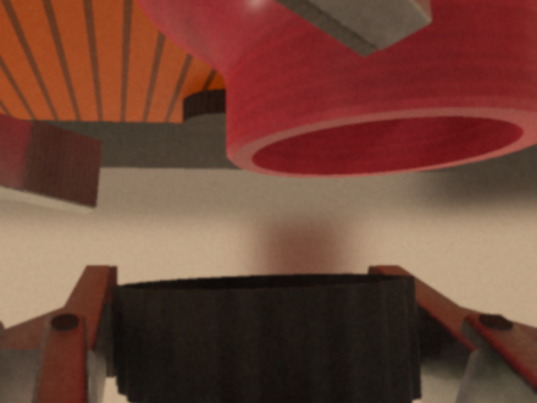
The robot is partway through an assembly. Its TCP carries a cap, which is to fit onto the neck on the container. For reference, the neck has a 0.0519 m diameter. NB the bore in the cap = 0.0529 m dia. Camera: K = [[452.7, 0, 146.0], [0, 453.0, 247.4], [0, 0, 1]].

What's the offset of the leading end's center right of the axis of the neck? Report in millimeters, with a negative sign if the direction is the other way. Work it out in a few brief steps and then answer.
Leading end at (252, 280), neck at (371, 153)
Gap along the axis ≈ 23.5 mm
Pushed straight on, it lands at (251, 164)
Its miss has a component of 120.0 px left
Scale that way ≈ 5.54 px/mm
Offset = 120.0 / 5.54 = 21.7 mm
So: -21.7
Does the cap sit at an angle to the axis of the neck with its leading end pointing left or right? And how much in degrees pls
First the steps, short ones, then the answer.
Leading end at (252, 280)
10 mm back along its center line: (254, 330)
If it were straight, that would be at (252, 330)
The difference has a component of 2.2 px right
At about 5.1 px/mm, that's 2.2 / 5.1 = 0.4 mm
Its rear end leans asin(0.4 / 10) = 2° that way, so its leading end points left
So: Left, 2°
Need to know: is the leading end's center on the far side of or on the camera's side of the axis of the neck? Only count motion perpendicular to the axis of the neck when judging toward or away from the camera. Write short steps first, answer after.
Leading end at (252, 280), neck at (371, 153)
Gap along the axis ≈ 23.5 mm
Pushed straight on, it lands at (251, 164)
Its miss has a component of 2.6 px away from the camera
Scale that way ≈ 1.09 px/mm
Offset = 2.6 / 1.09 = 2.4 mm
So: Far side
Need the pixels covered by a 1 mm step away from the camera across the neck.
1.4
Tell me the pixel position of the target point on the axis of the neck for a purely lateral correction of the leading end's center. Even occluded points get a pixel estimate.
(373, 282)
